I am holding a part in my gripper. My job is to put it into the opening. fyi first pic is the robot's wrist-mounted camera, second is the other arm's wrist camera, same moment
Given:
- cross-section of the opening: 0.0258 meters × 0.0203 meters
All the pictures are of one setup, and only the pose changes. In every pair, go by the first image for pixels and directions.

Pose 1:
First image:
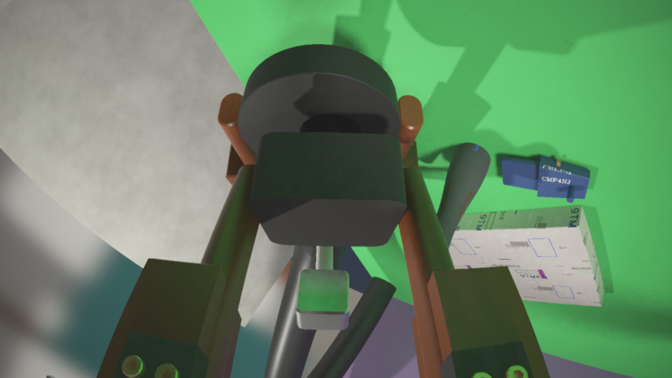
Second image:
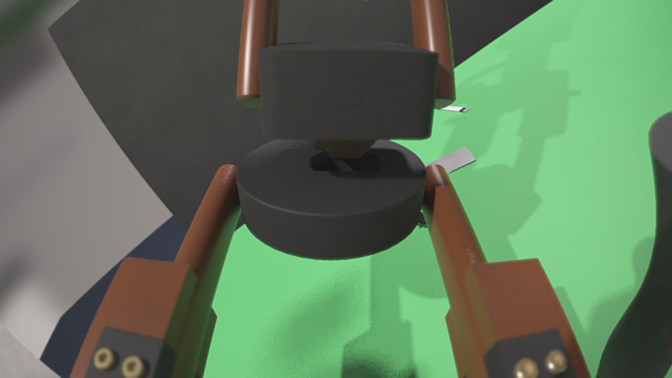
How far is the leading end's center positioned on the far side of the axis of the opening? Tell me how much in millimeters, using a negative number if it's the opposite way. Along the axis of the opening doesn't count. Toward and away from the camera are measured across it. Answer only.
0
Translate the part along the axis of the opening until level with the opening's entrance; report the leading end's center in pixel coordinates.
(330, 133)

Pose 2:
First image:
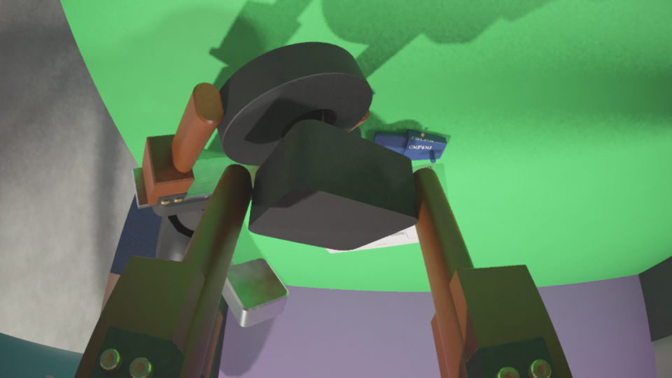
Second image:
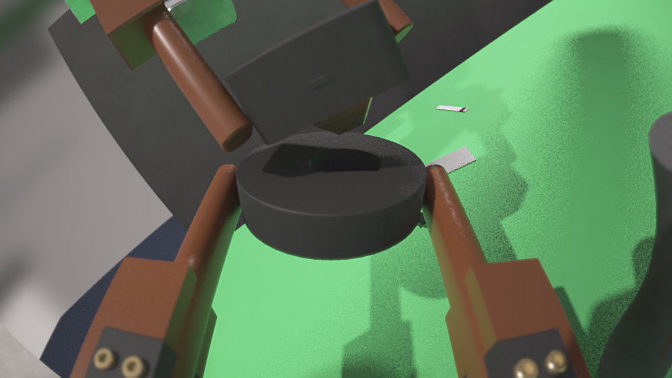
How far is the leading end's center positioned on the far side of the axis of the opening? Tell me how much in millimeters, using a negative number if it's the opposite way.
-4
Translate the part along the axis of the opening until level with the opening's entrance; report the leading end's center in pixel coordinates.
(321, 117)

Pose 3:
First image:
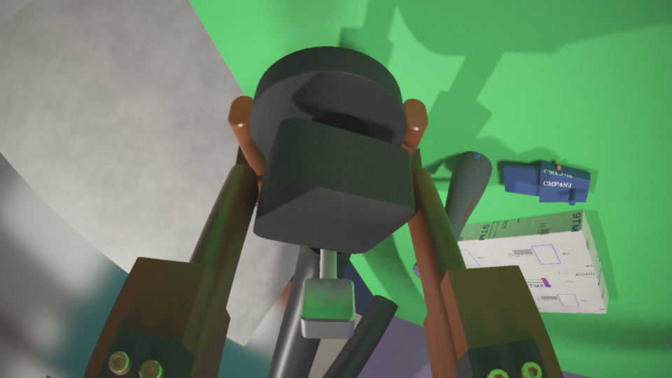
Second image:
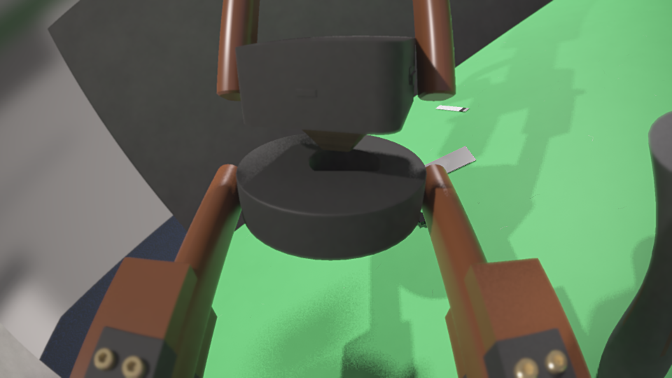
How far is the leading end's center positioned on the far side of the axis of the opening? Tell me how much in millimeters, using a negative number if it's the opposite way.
-1
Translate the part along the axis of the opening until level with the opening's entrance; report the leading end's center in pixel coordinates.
(332, 132)

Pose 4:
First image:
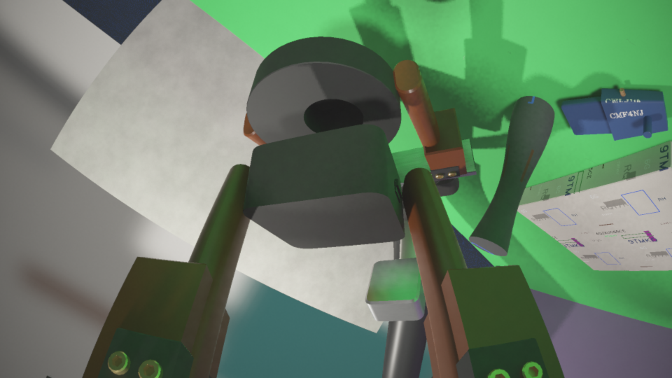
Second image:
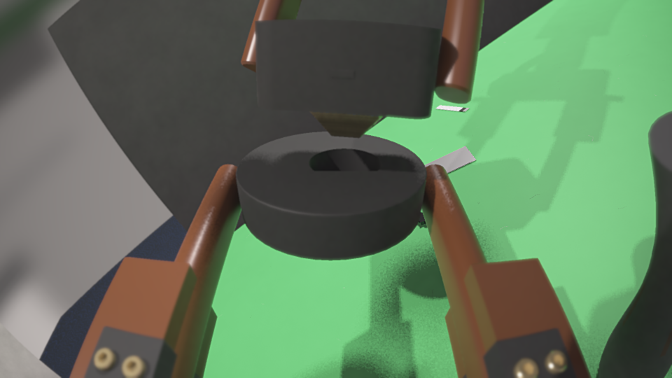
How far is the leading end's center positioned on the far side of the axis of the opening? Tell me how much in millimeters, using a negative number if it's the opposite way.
0
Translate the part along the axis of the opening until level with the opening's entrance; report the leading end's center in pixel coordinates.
(334, 119)

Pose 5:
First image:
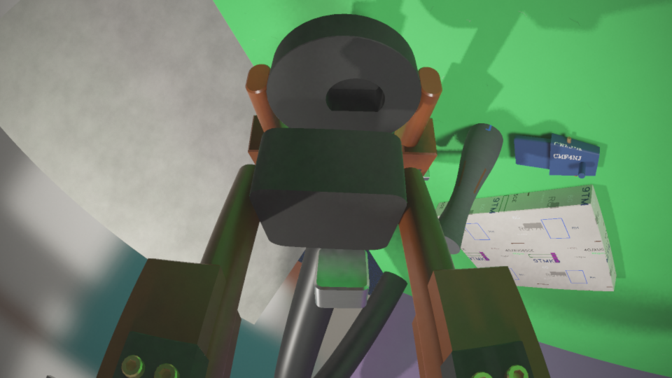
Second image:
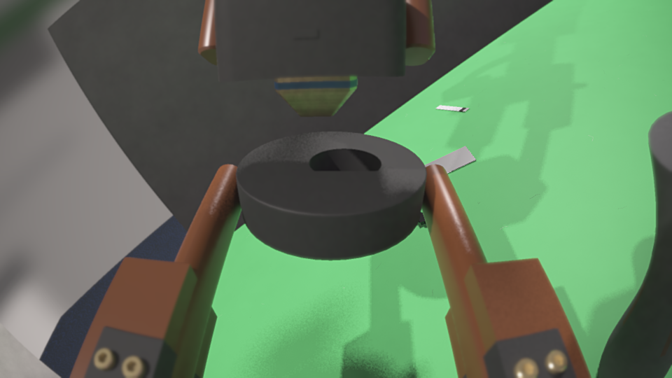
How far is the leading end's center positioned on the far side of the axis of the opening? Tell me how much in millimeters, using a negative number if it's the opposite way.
5
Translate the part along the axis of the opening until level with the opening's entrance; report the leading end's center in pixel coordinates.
(333, 107)
